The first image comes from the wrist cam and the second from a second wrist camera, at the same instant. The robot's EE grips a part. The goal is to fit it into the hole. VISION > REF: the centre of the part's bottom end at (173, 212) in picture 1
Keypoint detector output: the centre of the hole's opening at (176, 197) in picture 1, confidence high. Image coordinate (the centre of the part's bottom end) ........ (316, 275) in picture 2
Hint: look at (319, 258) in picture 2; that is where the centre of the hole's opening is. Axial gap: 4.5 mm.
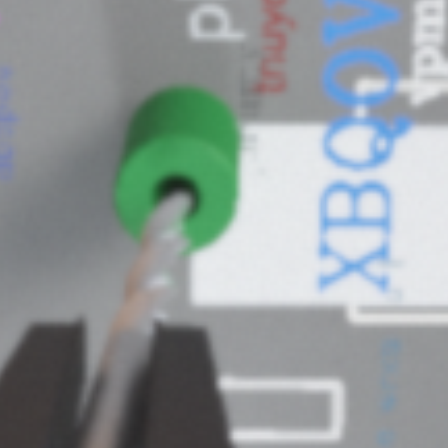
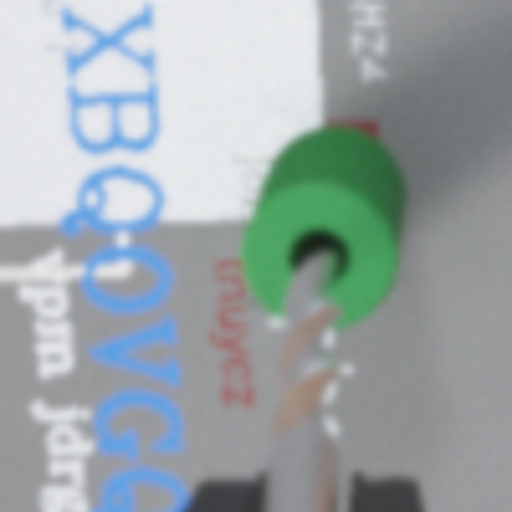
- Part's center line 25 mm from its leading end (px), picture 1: (147, 302)
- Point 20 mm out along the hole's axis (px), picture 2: (300, 339)
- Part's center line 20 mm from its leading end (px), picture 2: (310, 365)
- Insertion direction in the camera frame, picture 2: [-0.01, -0.36, 0.93]
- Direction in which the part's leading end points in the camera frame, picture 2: [-0.06, -0.39, 0.92]
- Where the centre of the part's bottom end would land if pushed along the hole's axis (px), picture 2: (320, 258)
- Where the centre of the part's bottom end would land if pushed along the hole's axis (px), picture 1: (175, 197)

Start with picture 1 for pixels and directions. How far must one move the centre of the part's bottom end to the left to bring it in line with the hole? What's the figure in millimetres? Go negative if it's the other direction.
0

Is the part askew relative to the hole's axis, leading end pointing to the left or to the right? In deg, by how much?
3° right

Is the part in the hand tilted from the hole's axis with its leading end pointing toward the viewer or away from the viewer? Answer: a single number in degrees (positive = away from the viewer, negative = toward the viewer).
1
